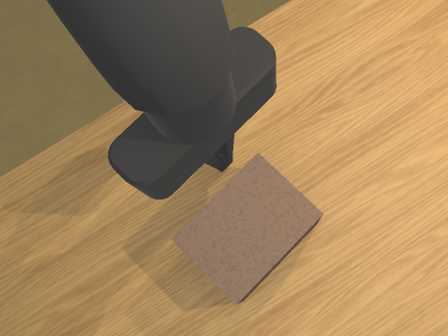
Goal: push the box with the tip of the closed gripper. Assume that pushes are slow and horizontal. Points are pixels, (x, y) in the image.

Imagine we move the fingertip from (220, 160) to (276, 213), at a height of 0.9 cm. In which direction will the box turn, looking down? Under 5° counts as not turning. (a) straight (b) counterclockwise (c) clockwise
c
